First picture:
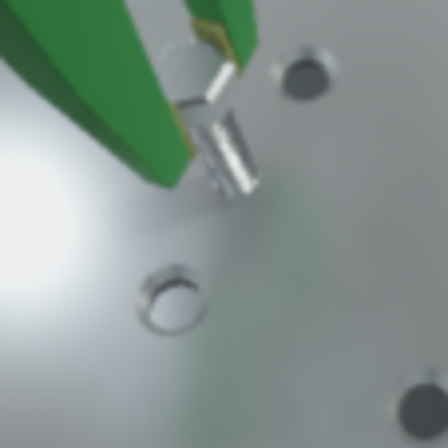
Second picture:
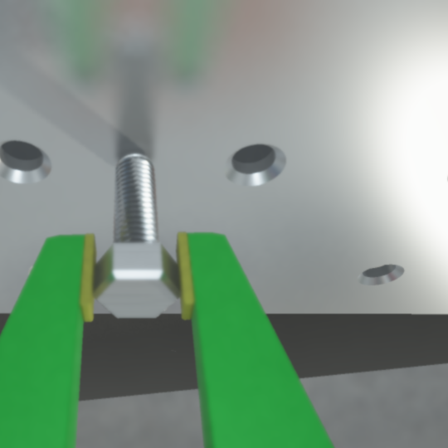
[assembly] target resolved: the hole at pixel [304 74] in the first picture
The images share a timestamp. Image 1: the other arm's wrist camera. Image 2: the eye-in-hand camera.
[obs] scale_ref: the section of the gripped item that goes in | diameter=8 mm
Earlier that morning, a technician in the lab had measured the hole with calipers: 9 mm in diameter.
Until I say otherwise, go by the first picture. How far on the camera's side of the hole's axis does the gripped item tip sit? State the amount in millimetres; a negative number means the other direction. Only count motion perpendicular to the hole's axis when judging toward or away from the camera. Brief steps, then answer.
The first picture: leading end at (237, 179), hole at (304, 74)
The second picture: leading end at (134, 168), hole at (254, 166)
Let g be the gap along the axis, d the offset away from the first picture's camera, and s the offset to the right in the first picture
s ≈ -15.5 mm
In the first picture it looks -15.5 mm out along the axis: 0.55 g + 0.83 d + 0.04 s = -15.5
In the second picture it looks -4.6 mm out along the axis: 0.76 g - 0.21 d + 0.62 s = -4.6
Solving: g = 1.4 mm, d = -18.8 mm
So: 18.8
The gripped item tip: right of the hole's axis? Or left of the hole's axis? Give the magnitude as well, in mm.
15.5 mm left
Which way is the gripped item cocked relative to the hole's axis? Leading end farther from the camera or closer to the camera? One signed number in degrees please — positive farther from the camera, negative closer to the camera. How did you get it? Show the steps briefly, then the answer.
Leading end at (237, 179)
30 mm back along its center line: (189, 76)
If it were straight, that would be at (211, 85)
The difference has a component of 14.9 px farther from the camera
At about 5.34 px/mm, that's 14.9 / 5.34 = 2.8 mm
Its rear end leans asin(2.8 / 30) = 5° that way, so its leading end points closer to the camera
So: -5
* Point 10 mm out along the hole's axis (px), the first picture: (299, 43)
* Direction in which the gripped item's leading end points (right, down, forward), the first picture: [0.14, 0.65, 0.74]
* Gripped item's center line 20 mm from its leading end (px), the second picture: (136, 244)
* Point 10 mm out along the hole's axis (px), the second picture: (261, 205)
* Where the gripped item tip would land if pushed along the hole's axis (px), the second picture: (134, 163)
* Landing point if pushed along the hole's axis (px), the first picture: (238, 183)
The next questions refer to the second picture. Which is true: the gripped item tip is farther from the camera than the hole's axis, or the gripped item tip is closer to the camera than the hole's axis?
Closer
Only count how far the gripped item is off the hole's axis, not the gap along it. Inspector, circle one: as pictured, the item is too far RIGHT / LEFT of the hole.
Left
